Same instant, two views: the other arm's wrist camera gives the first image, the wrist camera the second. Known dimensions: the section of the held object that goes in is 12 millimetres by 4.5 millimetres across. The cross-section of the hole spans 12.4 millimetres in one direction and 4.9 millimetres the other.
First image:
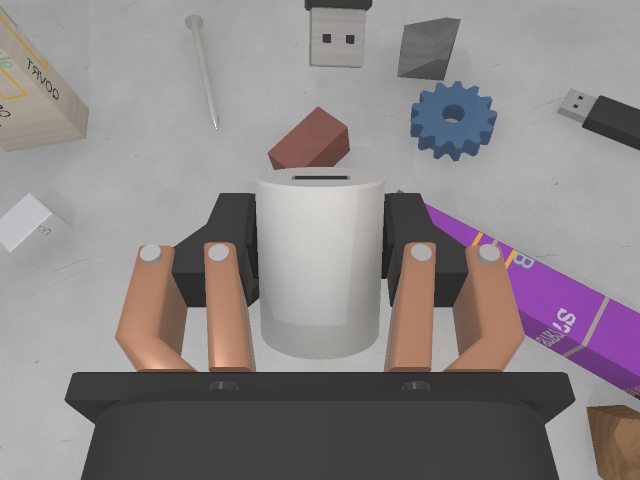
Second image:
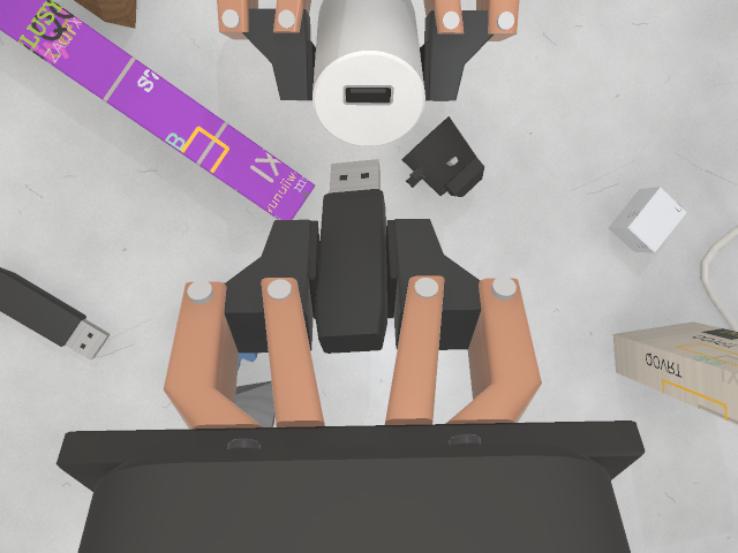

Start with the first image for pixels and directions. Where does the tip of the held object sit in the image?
[335, 66]
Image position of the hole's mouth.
[321, 177]
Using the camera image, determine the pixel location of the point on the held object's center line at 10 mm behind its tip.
[337, 19]
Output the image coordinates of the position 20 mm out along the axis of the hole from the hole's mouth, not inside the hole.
[321, 89]
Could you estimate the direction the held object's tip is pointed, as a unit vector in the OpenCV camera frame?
[-0.02, 0.96, 0.29]
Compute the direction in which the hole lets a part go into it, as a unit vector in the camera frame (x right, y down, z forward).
[0.00, 0.96, 0.29]
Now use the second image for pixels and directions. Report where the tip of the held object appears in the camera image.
[356, 167]
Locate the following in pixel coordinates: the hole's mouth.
[368, 95]
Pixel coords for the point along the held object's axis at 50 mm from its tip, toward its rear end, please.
[350, 340]
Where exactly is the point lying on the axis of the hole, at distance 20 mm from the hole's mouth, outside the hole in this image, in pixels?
[369, 143]
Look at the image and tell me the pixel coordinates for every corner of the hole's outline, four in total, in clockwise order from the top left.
[345, 87], [391, 87], [390, 102], [345, 102]
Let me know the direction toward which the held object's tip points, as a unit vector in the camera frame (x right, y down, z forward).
[0.01, -0.81, 0.59]
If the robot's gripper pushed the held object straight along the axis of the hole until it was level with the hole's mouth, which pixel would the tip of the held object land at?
[355, 105]
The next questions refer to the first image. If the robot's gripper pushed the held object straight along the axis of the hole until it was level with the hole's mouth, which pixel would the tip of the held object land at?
[334, 175]
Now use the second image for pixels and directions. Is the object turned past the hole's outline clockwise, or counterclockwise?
counterclockwise
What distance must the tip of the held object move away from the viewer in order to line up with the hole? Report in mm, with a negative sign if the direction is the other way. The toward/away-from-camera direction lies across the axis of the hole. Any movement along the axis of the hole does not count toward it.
-3.3
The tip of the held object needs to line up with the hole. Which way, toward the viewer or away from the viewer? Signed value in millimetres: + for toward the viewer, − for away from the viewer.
3.3
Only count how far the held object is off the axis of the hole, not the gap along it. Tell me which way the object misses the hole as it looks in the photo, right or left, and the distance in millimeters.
Left, 3.4 millimeters
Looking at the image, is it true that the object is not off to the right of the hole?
Yes
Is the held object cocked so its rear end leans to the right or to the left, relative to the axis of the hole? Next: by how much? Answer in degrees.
left, 1.3 deg
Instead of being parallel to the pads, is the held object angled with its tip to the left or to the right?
right
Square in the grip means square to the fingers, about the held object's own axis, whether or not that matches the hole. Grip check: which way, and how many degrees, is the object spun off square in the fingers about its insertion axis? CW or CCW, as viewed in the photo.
CCW 8.6°
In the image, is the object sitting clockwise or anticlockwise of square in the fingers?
anticlockwise
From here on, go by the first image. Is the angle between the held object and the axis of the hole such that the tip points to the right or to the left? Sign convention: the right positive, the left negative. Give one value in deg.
-1.3
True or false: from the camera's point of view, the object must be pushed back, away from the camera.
False
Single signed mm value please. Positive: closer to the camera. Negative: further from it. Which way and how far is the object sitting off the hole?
-3.4
